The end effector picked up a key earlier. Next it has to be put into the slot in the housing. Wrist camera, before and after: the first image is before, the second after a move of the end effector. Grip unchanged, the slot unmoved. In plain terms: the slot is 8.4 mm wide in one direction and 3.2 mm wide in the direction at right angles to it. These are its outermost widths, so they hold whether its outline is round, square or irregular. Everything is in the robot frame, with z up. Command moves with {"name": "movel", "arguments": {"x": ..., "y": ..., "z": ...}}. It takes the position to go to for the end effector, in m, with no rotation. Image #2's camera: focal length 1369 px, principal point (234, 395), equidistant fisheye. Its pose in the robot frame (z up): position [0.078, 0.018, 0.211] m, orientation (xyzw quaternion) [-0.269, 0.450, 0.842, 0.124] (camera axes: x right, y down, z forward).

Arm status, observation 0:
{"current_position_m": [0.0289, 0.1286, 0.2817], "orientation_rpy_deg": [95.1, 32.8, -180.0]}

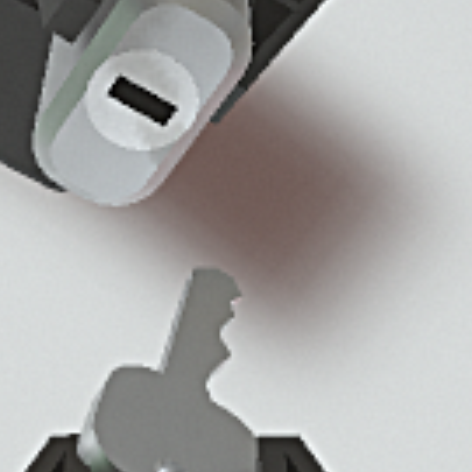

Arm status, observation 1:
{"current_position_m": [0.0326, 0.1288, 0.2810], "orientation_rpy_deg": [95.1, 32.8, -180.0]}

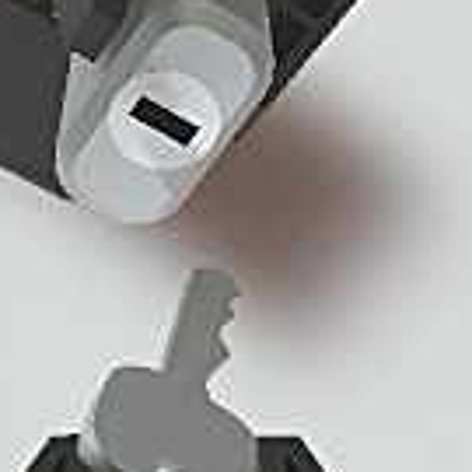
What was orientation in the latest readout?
[95.1, 32.8, -180.0]
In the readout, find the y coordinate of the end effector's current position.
0.1288 m
